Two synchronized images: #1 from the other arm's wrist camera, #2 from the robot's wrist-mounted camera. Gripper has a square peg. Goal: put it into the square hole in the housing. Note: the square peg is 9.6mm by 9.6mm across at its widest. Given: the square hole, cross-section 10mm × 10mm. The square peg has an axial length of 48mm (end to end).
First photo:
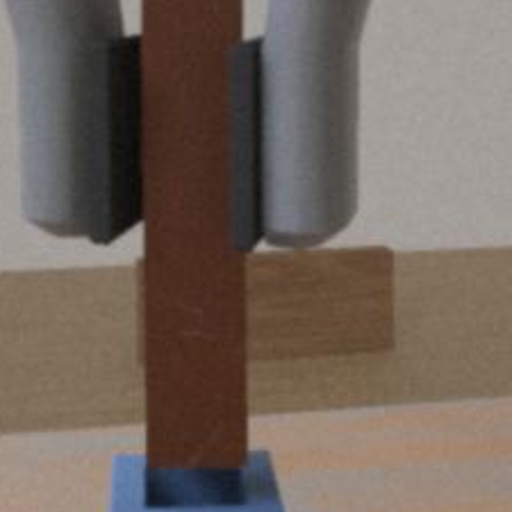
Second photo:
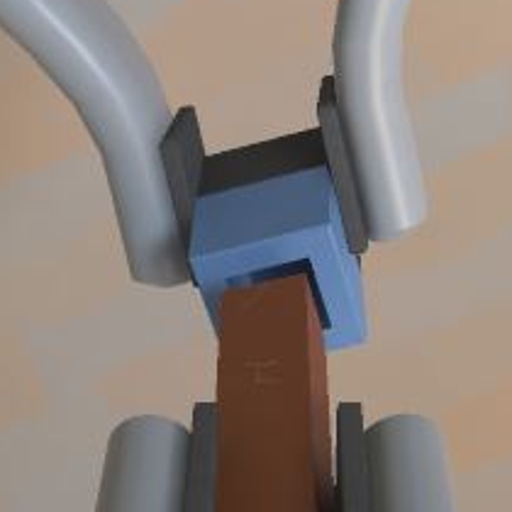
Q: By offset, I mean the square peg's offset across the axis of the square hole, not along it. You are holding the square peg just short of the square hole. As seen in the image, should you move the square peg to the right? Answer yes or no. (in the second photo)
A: Yes
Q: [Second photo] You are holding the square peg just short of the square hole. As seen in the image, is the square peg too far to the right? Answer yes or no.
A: No
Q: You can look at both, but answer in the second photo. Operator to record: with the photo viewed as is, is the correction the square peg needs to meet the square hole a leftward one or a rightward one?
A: Rightward
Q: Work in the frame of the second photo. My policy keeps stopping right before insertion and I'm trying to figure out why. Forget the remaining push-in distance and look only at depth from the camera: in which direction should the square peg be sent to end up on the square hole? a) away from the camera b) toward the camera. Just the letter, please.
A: a
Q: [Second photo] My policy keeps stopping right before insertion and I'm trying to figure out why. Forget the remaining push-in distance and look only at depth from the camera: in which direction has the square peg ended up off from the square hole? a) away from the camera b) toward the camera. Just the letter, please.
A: b
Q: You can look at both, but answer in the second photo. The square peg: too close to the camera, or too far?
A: Too close
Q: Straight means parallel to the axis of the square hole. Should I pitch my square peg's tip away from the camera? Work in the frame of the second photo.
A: Yes.
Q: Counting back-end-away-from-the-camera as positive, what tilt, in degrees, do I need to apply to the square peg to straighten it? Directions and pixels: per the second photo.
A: -3.7 degrees
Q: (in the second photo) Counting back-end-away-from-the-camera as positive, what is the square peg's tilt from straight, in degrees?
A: 3.7 degrees
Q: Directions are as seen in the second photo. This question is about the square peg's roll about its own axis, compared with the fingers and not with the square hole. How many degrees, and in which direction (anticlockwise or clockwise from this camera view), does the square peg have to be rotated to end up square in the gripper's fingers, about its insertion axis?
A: 14.7°, clockwise
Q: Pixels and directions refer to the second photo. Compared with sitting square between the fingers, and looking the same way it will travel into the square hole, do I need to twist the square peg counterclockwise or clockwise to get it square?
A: clockwise
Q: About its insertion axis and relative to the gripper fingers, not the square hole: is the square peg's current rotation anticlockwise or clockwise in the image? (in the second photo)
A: anticlockwise
